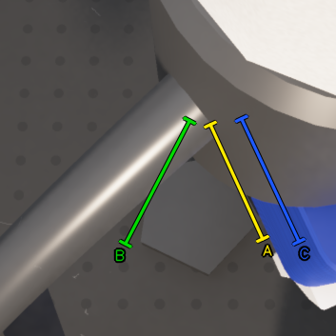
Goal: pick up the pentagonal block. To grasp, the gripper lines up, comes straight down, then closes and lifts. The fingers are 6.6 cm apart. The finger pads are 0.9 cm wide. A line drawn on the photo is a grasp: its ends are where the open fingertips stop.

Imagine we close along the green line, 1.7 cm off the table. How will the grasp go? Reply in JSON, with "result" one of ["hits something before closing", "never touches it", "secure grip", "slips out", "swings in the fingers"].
{"result": "never touches it"}
